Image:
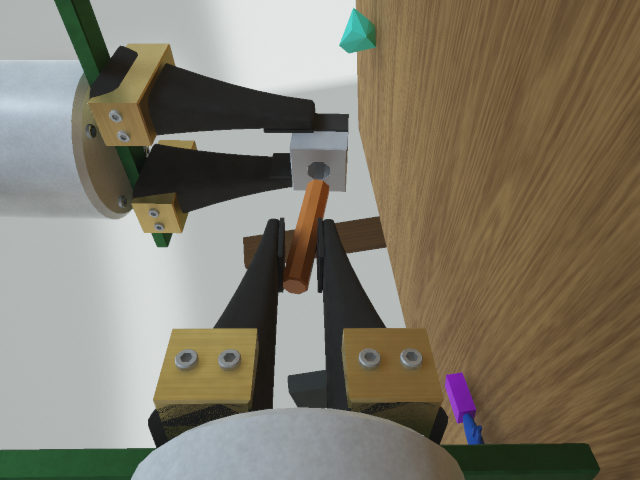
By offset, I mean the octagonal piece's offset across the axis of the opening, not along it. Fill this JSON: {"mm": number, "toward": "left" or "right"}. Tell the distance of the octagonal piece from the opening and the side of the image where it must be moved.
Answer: {"mm": 1, "toward": "left"}
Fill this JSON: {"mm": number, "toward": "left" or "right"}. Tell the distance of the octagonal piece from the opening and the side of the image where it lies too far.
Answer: {"mm": 1, "toward": "right"}
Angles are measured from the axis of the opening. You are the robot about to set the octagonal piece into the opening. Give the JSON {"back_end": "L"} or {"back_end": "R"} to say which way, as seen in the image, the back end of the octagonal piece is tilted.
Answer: {"back_end": "L"}
